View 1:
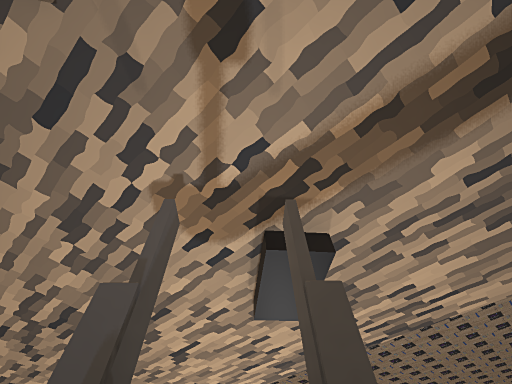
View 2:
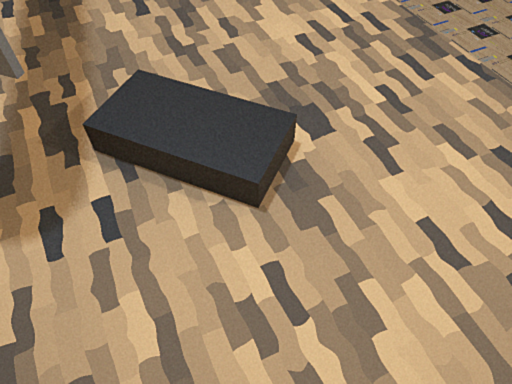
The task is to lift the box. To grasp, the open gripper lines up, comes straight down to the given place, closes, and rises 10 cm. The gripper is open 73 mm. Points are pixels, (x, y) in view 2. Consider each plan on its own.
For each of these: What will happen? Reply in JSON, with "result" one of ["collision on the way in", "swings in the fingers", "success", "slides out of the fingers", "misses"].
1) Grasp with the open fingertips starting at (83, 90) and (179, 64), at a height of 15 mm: {"result": "slides out of the fingers"}
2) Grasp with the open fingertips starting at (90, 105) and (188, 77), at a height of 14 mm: {"result": "slides out of the fingers"}
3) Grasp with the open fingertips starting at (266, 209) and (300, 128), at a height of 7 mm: {"result": "success"}
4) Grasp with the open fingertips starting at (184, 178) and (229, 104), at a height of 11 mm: {"result": "success"}
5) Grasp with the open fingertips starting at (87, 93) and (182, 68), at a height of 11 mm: {"result": "slides out of the fingers"}
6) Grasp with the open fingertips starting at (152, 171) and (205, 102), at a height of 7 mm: {"result": "success"}
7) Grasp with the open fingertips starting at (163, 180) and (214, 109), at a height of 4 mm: {"result": "success"}
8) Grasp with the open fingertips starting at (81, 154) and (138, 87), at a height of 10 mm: {"result": "collision on the way in"}
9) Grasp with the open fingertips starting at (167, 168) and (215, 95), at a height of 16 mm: {"result": "success"}
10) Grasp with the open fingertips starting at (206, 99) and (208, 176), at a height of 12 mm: {"result": "collision on the way in"}
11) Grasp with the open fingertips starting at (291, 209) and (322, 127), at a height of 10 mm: {"result": "misses"}
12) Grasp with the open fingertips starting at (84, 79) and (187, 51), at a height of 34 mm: {"result": "misses"}
